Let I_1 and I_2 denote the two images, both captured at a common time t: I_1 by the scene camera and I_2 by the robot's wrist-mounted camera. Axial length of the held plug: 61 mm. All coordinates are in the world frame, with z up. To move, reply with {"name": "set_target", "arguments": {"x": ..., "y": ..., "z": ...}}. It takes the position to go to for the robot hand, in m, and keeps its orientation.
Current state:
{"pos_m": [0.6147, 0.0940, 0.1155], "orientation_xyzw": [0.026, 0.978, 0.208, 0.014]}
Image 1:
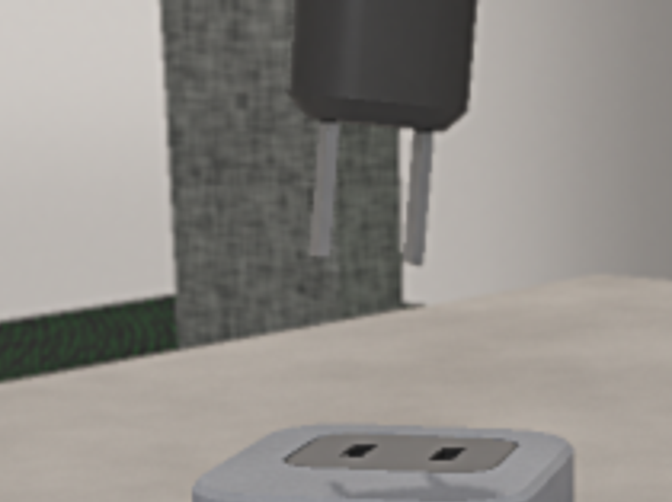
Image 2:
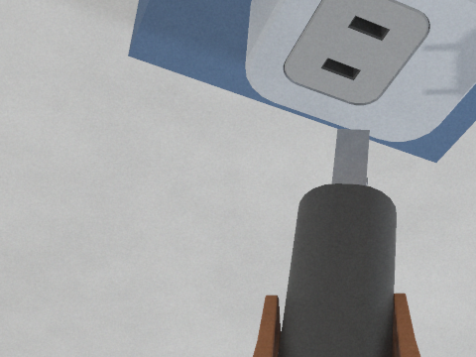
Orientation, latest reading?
[0.026, 0.978, 0.208, 0.014]
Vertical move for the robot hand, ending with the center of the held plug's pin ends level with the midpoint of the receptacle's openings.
{"name": "set_target", "arguments": {"x": 0.6147, "y": 0.0940, "z": 0.0895}}
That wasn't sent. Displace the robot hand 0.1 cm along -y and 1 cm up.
{"name": "set_target", "arguments": {"x": 0.6147, "y": 0.0930, "z": 0.1255}}
